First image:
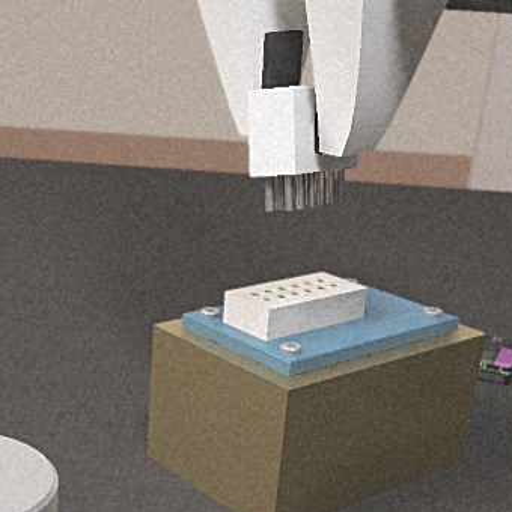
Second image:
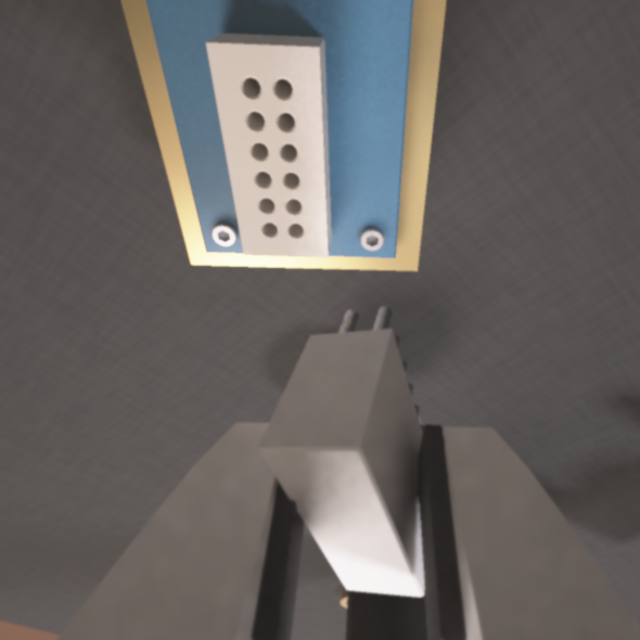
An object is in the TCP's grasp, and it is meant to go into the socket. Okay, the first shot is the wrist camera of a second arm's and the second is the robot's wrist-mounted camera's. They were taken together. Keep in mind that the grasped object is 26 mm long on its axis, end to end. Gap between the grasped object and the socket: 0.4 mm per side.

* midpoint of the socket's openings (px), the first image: (297, 289)
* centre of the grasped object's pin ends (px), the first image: (306, 205)
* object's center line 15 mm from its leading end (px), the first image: (305, 140)
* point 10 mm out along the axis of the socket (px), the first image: (301, 254)
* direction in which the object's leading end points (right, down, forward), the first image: [0.06, 0.97, 0.25]
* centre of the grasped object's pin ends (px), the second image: (389, 376)
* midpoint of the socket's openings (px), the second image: (276, 166)
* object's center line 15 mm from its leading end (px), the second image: (370, 453)
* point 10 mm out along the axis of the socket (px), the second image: (265, 190)
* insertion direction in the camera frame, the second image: [0.00, -0.65, 0.76]
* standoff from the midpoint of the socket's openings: 29.7 mm
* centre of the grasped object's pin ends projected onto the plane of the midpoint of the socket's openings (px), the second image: (386, 273)
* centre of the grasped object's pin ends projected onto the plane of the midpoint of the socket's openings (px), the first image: (293, 325)
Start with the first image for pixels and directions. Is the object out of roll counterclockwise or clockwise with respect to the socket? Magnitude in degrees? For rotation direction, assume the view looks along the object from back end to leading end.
17° counterclockwise
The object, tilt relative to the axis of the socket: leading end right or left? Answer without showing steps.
right
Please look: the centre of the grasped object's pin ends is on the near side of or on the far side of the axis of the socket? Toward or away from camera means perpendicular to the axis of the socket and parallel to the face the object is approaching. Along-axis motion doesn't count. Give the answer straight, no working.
near side
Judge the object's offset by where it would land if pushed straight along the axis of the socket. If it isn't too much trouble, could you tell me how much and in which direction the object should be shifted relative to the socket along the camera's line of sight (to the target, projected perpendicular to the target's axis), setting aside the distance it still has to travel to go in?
30.2 mm away from the camera
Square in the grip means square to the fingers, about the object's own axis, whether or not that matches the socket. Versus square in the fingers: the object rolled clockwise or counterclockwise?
counterclockwise
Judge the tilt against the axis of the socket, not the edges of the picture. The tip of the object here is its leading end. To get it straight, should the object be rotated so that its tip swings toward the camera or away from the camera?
Away from the camera
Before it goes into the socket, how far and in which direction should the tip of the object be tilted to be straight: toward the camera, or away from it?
8° away from the camera
